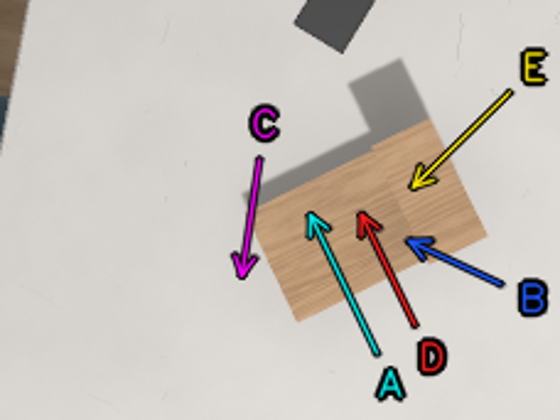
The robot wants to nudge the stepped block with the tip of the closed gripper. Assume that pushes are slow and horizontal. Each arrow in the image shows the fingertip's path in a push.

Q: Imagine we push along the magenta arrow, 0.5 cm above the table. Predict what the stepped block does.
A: It slides, and turns counterclockwise by about 25° (seen from above).

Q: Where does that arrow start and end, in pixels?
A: From (259, 159) to (241, 276)
